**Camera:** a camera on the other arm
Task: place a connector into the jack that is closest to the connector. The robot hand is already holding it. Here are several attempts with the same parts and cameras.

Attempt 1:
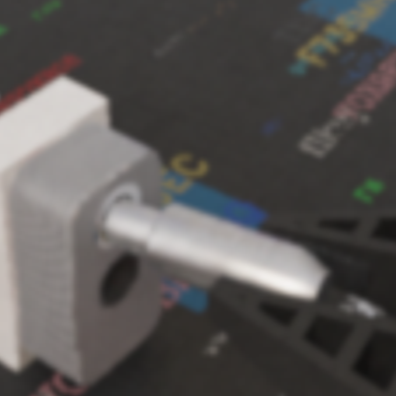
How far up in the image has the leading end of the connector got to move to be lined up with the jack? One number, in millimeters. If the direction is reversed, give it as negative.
1.1

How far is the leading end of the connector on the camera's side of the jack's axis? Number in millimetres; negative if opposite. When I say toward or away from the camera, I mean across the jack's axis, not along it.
3.9

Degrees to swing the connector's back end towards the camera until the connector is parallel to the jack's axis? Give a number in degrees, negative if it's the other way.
6
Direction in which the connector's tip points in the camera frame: [-0.87, -0.28, 0.41]
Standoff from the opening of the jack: 1.3 mm

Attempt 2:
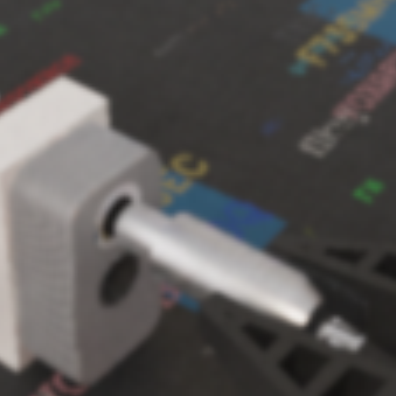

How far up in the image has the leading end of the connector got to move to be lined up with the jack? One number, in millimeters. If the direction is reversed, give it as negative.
0.0

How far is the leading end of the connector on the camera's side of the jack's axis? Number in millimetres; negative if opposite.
0.0

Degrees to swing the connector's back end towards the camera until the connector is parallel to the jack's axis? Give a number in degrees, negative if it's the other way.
0
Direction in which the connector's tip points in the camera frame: [-0.77, -0.38, 0.51]
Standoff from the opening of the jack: 2.4 mm

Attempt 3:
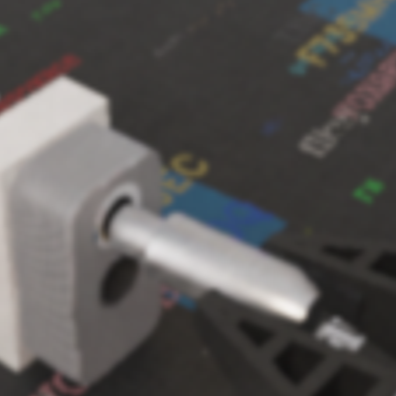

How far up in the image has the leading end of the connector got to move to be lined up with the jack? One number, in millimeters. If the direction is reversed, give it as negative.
1.4

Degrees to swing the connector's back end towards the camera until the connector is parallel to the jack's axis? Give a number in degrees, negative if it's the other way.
1
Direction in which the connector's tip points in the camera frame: [-0.80, -0.34, 0.50]
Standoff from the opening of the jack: 1.0 mm

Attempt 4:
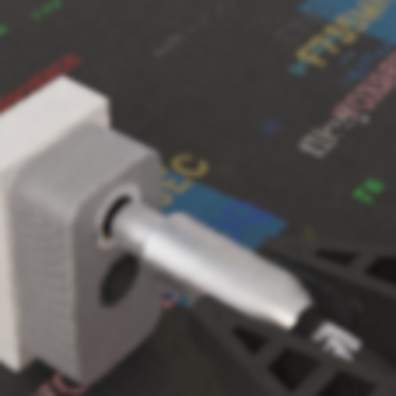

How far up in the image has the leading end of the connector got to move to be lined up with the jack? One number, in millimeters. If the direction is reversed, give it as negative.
0.0

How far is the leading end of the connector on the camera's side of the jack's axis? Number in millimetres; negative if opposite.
-0.2

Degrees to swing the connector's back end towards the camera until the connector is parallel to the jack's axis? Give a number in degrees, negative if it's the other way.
-4
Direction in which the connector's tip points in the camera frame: [-0.73, -0.39, 0.57]
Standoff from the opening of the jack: 1.7 mm

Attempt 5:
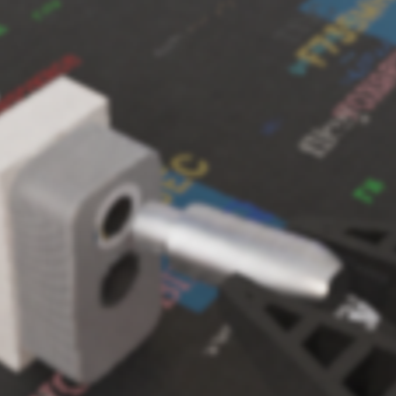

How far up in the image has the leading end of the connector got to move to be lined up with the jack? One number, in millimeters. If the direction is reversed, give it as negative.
-1.6

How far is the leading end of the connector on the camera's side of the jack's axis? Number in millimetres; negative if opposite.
-0.1

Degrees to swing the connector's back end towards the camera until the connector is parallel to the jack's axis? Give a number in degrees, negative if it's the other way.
-7
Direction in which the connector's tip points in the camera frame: [-0.77, -0.23, 0.60]
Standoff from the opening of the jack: 6.7 mm

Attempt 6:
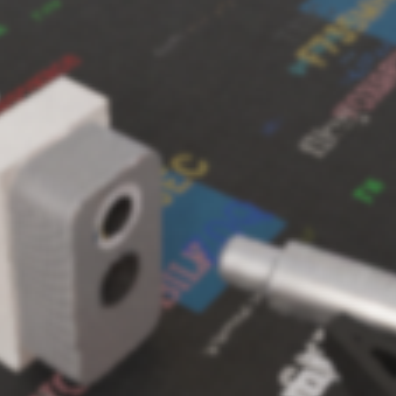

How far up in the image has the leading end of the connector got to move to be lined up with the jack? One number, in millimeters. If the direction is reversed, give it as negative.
-3.6

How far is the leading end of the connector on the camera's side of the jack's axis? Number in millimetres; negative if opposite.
-2.9

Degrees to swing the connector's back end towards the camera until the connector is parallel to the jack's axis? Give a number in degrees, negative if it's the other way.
7
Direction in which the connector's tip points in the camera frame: [-0.88, -0.27, 0.40]
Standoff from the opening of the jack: 27.9 mm

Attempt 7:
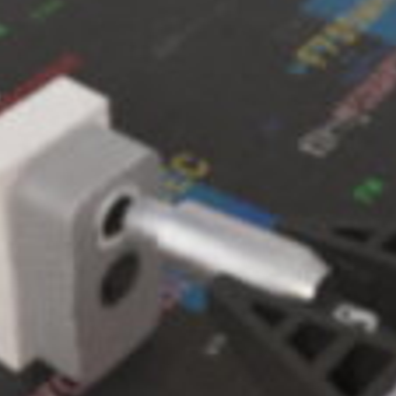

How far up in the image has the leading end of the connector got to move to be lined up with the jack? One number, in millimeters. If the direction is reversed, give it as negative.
-2.0

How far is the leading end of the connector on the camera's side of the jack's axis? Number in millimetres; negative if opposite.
-1.6

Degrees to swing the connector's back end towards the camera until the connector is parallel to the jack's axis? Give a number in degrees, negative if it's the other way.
-6
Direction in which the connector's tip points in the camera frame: [-0.76, -0.28, 0.59]
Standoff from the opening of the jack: 2.9 mm

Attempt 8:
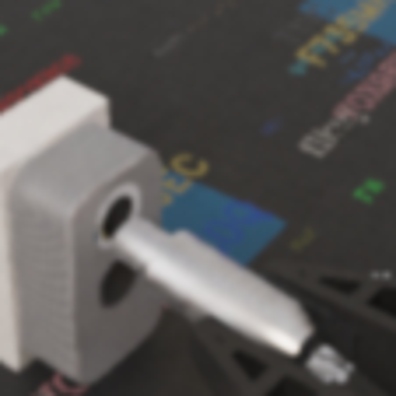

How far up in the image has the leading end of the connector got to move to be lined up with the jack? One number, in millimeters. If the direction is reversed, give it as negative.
2.8

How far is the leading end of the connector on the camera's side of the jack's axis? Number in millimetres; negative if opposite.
-1.2
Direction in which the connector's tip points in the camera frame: [-0.74, -0.44, 0.51]
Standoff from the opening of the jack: 3.2 mm
